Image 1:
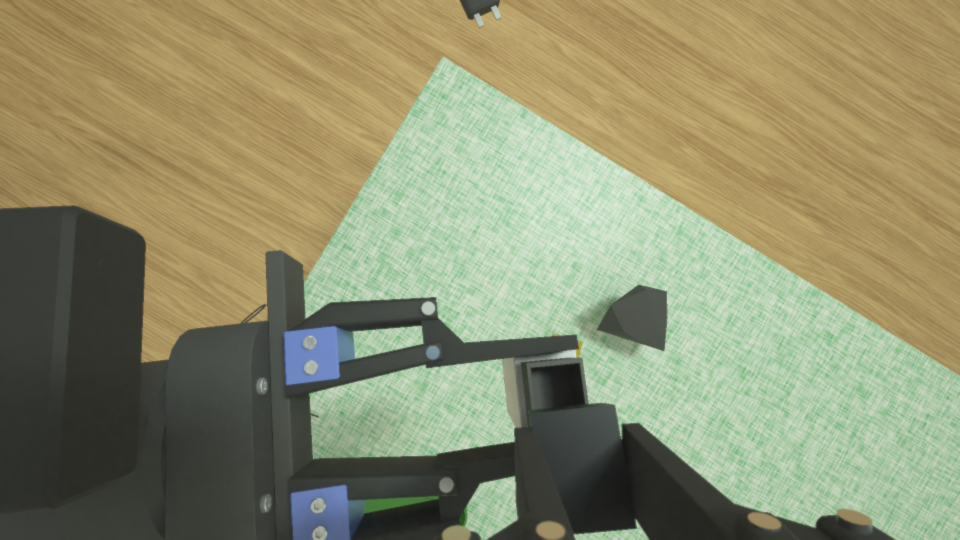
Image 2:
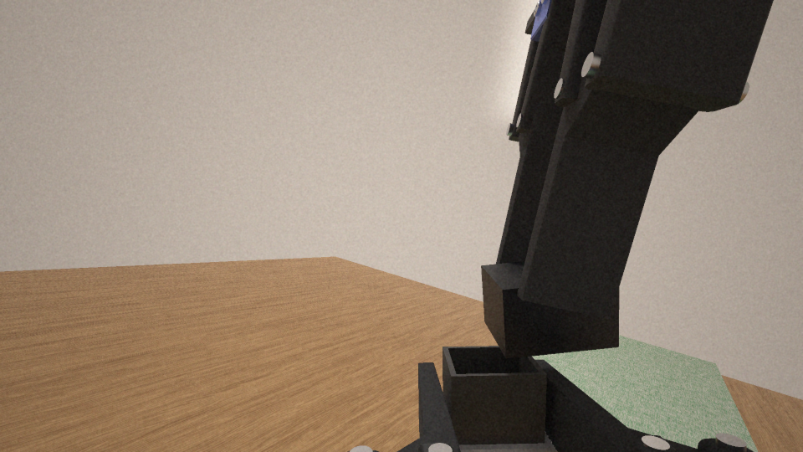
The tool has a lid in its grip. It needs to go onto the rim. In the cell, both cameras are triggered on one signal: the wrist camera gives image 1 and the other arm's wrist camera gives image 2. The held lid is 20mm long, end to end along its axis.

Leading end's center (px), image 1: (571, 457)
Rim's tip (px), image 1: (559, 400)
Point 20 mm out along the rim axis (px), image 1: (572, 407)
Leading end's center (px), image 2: (544, 334)
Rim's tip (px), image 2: (490, 359)
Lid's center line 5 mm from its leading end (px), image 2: (544, 318)
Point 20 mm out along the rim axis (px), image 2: (491, 294)
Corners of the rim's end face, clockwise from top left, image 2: (442, 346), (523, 345), (546, 374), (451, 376)
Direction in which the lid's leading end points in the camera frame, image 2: [0.10, 0.98, 0.17]
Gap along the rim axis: 7.5 mm
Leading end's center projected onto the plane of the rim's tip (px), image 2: (544, 358)
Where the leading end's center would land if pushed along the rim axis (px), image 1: (566, 452)
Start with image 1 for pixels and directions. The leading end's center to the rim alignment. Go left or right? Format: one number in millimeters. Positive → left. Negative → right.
1.9
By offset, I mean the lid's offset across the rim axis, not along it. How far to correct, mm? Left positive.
1.9 mm
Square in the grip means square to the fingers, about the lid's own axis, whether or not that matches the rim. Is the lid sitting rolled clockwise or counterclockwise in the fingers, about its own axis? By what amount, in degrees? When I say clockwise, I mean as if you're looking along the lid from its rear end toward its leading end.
Counterclockwise, 4 deg
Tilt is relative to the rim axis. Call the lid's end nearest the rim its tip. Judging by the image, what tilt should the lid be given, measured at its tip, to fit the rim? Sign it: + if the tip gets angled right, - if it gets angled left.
-4°
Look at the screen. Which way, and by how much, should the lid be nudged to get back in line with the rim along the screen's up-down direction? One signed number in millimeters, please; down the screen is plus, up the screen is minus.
-16.3 mm
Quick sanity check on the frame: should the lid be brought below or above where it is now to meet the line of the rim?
Above
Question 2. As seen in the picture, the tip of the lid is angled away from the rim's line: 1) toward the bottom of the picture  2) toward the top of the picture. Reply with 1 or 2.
1
